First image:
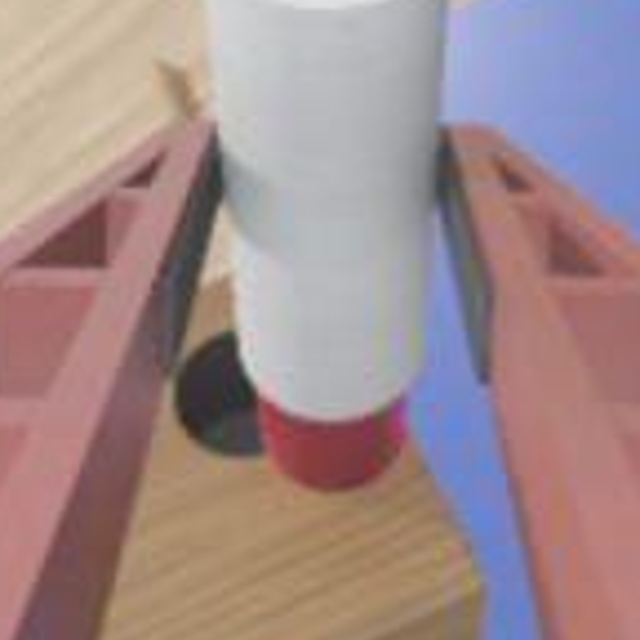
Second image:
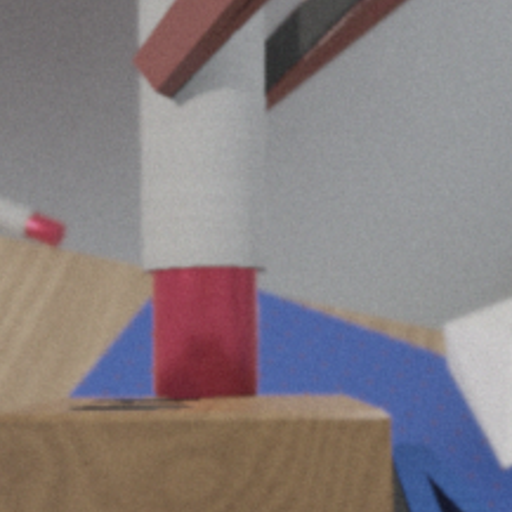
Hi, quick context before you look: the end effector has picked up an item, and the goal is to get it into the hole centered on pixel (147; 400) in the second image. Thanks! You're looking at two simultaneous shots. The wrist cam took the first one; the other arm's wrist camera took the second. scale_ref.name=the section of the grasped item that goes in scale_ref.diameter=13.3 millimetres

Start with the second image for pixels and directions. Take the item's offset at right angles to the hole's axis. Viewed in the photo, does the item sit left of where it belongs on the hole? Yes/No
No

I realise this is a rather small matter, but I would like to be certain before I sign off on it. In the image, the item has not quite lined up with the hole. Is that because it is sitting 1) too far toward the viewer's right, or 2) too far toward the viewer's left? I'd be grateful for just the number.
1

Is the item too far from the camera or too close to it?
Too far from the camera, by 6 mm.
